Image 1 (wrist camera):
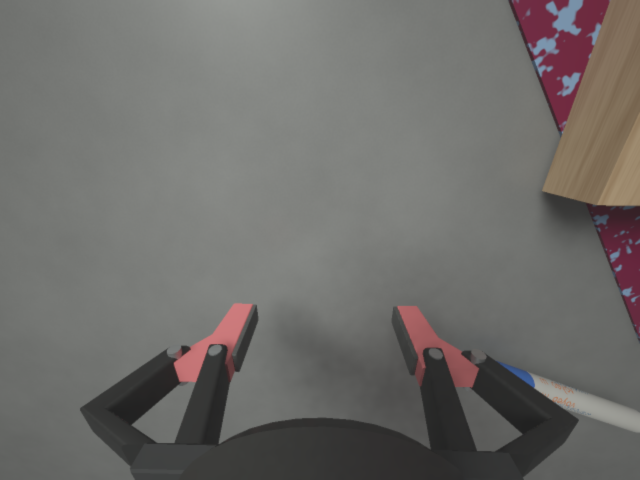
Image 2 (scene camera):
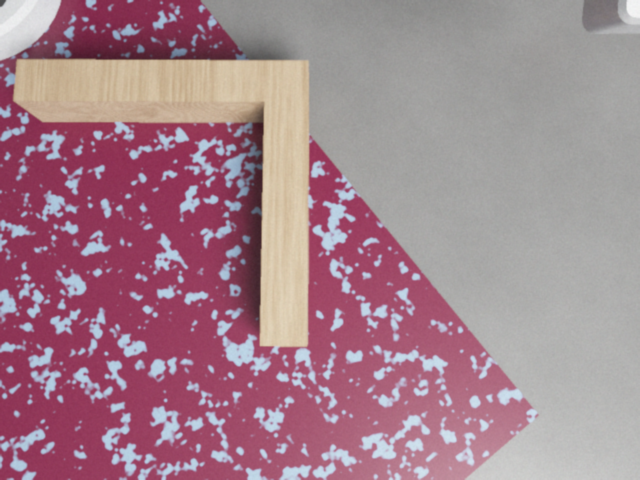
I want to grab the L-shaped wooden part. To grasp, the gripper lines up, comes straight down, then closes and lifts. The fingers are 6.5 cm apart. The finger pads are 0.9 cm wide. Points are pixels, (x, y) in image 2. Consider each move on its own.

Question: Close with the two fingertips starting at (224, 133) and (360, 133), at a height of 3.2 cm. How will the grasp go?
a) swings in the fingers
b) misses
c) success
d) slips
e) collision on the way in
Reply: b

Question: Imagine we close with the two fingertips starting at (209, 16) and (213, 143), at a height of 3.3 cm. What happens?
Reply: The fingers miss it, and close on air.

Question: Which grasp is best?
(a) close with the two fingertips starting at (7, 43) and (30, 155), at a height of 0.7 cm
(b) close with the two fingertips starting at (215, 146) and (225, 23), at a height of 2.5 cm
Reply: (b)

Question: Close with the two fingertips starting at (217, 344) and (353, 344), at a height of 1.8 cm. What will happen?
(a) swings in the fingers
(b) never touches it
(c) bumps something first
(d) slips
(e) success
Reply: e

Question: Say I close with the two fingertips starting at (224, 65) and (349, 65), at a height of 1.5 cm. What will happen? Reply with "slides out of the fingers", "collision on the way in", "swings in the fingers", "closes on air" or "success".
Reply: collision on the way in

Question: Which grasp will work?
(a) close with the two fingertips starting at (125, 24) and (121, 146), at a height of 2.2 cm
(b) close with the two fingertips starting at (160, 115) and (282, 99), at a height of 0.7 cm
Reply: (a)
